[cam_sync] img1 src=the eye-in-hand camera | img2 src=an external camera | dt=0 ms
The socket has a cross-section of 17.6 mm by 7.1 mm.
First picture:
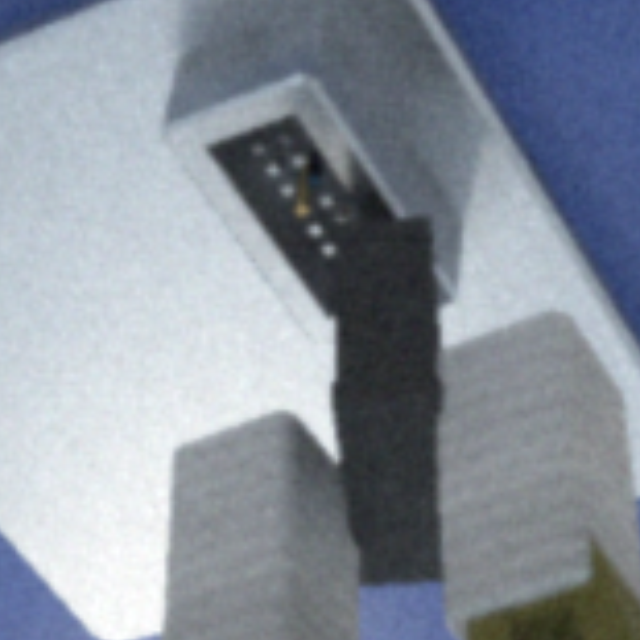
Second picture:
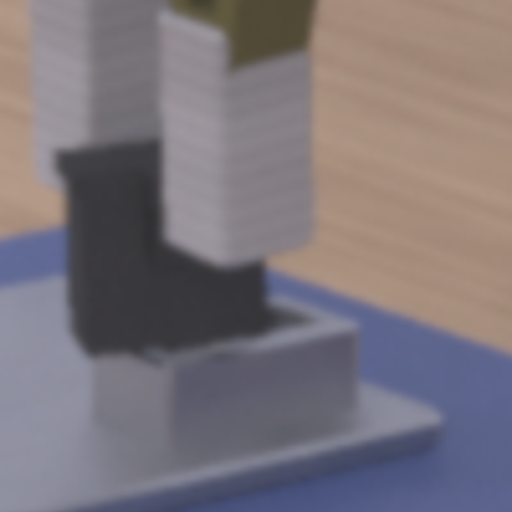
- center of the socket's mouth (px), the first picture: (312, 220)
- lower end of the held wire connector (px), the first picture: (392, 303)
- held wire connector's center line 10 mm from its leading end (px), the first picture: (395, 407)
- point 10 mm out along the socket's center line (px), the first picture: (296, 319)
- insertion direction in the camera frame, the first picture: [0.09, -0.69, 0.72]
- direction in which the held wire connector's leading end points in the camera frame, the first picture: [0.00, -0.71, 0.70]
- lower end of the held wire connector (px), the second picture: (168, 336)
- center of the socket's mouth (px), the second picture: (225, 329)
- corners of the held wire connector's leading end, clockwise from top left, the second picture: (68, 333), (249, 312), (268, 339), (85, 360)
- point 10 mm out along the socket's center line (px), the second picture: (224, 223)
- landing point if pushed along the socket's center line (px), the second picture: (168, 350)
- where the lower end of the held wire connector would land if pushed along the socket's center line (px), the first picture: (393, 290)

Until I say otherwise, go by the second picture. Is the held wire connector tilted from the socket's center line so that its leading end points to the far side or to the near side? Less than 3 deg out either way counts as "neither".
far side

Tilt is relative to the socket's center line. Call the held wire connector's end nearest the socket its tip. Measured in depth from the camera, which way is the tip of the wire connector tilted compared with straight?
Away from the camera

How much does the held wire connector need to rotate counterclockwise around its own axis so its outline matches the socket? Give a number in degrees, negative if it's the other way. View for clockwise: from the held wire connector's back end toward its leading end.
+23

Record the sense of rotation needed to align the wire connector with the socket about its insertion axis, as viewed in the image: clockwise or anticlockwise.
anticlockwise

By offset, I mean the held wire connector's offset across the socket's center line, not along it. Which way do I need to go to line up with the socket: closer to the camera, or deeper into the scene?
Deeper into the scene.

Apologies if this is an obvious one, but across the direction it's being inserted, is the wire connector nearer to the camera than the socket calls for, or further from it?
nearer

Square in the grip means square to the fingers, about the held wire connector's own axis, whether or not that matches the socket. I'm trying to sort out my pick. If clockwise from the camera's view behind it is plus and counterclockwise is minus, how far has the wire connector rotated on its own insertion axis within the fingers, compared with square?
23°

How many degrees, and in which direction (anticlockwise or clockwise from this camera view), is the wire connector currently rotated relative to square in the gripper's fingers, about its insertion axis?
23°, clockwise

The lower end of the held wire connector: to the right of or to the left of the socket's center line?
left

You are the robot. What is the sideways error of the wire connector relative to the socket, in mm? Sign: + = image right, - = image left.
-5.1 mm

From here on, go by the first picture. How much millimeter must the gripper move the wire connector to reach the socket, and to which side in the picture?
6.3 mm to the left
